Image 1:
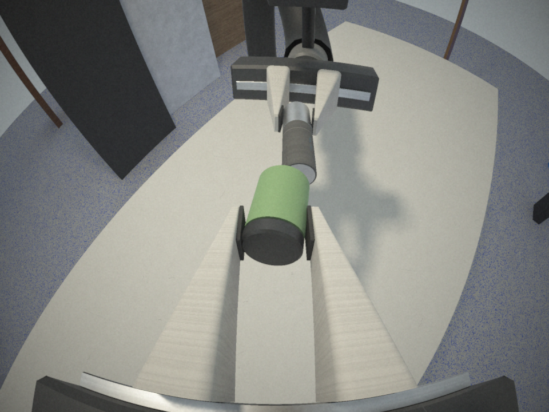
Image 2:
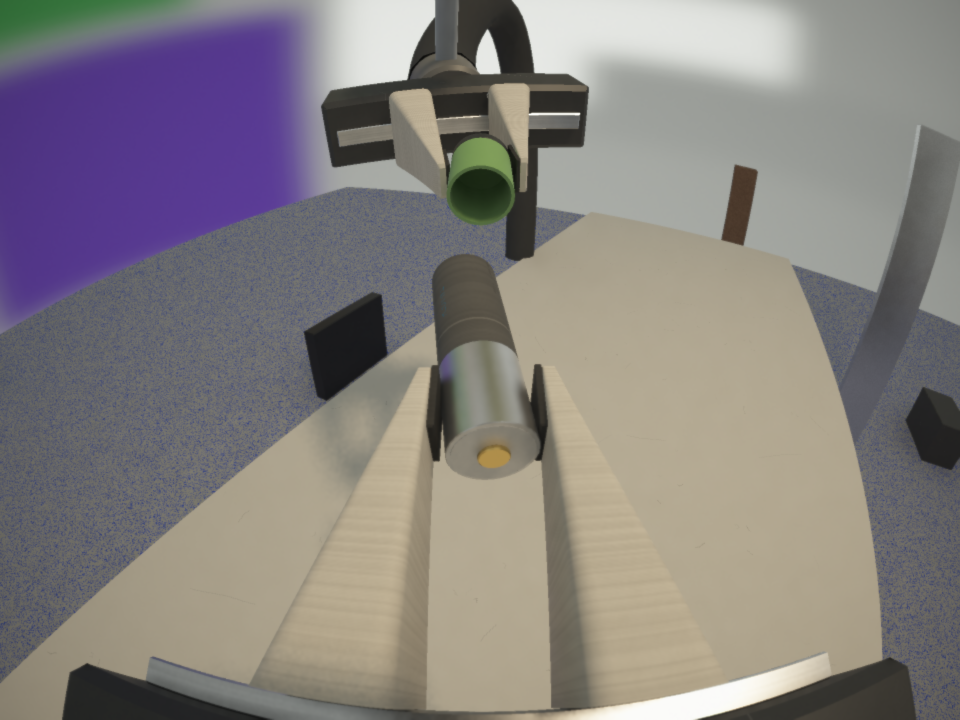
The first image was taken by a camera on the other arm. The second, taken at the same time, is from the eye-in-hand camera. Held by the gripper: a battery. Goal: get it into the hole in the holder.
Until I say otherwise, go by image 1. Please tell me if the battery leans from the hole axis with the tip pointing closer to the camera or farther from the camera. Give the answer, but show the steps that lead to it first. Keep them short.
Tip at (299, 175)
50 mm back along its center line: (297, 127)
If it were straight, that would be at (305, 132)
The difference has a component of 4.4 px closer to the camera
At about 1.16 px/mm, that's 4.4 / 1.16 = 3.8 mm
Its tail end leans asin(3.8 / 50) = 4° that way, so its tip points farther from the camera
Final answer: Farther

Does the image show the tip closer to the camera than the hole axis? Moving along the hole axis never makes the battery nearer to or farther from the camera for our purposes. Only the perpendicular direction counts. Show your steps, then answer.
Image 1: tip at (299, 175), hole at (283, 185)
Image 2: tip at (463, 281), hole at (480, 196)
Let g be the gap along the axis, d the offset away from image 1's camera, and s the offset to the right in image 1
s ≈ 7.2 mm
In image 1 it looks 7.3 mm out along the axis: 0.69 g - 0.73 d + 0.03 s = 7.3
In image 2 it looks 27.9 mm out along the axis: 0.44 g + 0.89 d + 0.08 s = 27.9
Solving: g = 28.1 mm, d = 16.8 mm
Final answer: No

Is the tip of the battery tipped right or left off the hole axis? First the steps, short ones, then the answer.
Tip at (299, 175)
50 mm back along its center line: (297, 127)
If it were straight, that would be at (305, 132)
The difference has a component of 8.7 px left
At about 1.37 px/mm, that's 8.7 / 1.37 = 6.4 mm
Its tail end leans asin(6.4 / 50) = 7° that way, so its tip points right
Final answer: Right
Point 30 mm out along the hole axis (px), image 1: (290, 149)
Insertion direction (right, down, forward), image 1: [-0.15, 0.73, -0.66]
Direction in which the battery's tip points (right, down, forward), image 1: [-0.03, 0.80, -0.60]
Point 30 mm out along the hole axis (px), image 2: (480, 240)
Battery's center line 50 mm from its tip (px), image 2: (482, 389)
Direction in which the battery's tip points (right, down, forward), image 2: [-0.12, -0.67, 0.73]
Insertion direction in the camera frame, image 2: [0.00, -0.74, 0.68]
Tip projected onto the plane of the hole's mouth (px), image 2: (465, 237)
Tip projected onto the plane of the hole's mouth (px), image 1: (294, 211)

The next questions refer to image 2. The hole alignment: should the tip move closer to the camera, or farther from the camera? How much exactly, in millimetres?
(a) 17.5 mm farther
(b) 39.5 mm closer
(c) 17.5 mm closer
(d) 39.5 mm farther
c

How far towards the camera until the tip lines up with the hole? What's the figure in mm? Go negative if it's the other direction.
17.5
